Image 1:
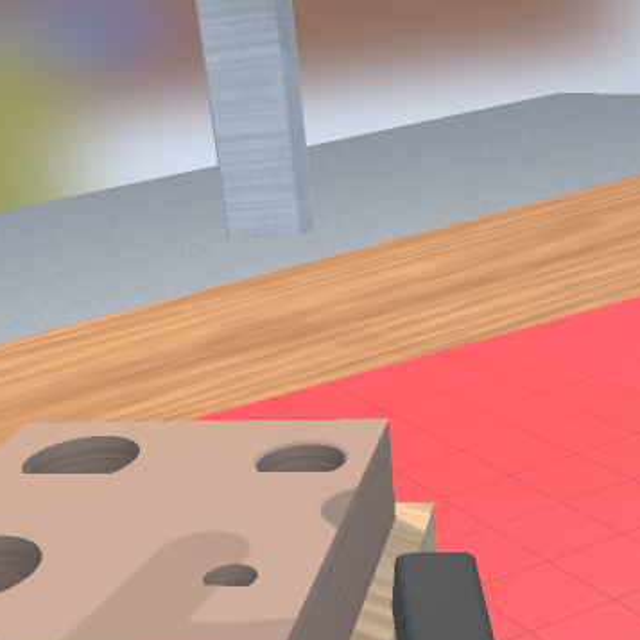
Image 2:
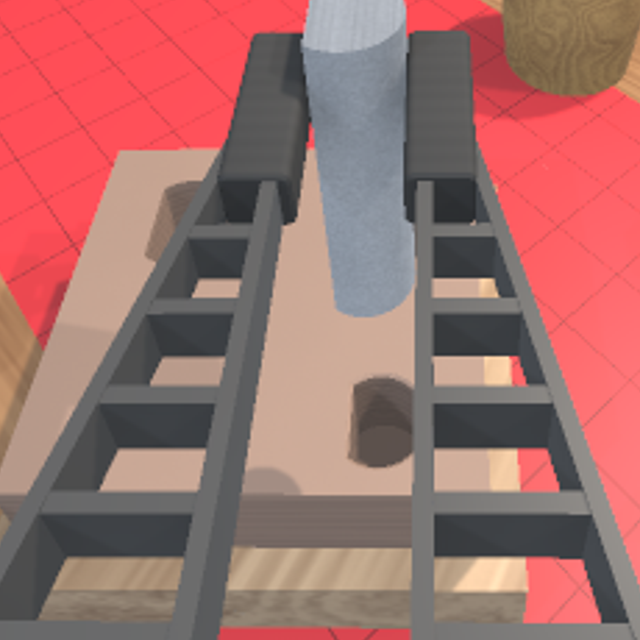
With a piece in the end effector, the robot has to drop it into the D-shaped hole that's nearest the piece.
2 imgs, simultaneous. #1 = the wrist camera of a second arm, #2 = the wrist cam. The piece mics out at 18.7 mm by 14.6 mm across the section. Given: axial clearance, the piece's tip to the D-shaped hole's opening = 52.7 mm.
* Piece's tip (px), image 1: (271, 231)
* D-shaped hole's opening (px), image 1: (300, 458)
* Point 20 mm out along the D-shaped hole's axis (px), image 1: (291, 377)
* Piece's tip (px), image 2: (366, 274)
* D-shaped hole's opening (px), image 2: (379, 418)
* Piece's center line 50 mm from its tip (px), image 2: (349, 80)
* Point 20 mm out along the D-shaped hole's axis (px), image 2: (374, 371)
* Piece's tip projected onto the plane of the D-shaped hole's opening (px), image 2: (379, 414)
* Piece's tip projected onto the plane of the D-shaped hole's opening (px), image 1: (296, 459)
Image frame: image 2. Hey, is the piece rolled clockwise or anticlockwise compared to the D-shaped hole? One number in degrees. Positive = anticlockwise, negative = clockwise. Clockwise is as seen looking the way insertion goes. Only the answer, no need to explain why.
0
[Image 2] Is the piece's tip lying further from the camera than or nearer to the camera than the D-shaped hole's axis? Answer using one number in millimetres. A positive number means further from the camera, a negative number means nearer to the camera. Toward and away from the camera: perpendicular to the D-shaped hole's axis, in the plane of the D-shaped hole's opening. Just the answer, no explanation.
+1.0
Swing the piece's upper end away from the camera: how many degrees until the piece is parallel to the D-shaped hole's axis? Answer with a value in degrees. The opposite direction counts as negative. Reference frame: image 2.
0
